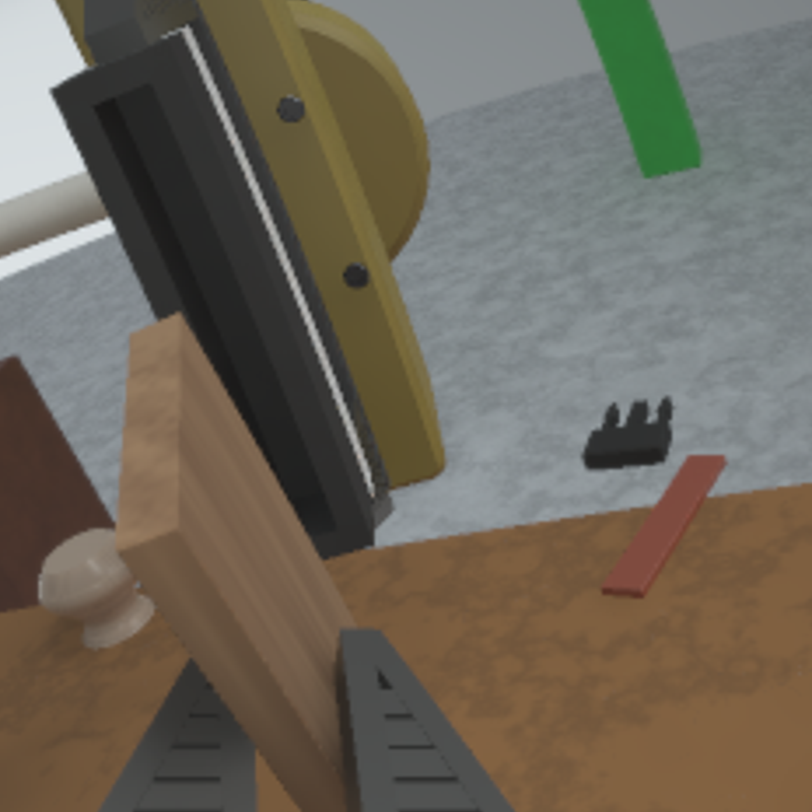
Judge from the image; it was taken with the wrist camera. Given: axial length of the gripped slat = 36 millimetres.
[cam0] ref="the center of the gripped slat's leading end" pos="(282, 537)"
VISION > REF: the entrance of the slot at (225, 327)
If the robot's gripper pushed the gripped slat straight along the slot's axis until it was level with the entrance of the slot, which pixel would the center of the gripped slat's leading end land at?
(290, 446)
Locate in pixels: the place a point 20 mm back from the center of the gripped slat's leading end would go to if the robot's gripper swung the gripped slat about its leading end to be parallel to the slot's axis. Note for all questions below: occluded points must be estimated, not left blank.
(273, 628)
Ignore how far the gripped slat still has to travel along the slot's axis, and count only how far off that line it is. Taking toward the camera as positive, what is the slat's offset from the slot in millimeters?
-16.2 mm
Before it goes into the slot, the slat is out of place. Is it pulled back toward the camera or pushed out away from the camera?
Pushed out
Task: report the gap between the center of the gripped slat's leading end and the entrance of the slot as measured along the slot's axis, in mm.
26.5
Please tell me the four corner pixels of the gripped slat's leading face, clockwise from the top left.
(130, 332), (180, 311), (394, 695), (354, 707)
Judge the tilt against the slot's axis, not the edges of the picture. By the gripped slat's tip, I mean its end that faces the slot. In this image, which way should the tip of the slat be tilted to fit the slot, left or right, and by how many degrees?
Right, 8 degrees
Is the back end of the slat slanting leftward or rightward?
It slants rightward.
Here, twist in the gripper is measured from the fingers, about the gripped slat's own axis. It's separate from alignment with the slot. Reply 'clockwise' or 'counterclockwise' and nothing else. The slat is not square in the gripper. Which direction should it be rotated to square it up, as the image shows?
clockwise
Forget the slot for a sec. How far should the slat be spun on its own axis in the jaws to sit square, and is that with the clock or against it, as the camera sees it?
27 degrees with the clock
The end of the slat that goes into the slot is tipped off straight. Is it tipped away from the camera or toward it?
toward
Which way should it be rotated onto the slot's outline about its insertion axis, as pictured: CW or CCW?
CW
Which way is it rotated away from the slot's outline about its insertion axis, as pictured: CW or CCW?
CCW
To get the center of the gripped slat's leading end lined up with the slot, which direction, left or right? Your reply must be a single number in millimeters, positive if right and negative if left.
-11.4
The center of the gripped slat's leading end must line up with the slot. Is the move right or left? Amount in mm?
11.4 mm left
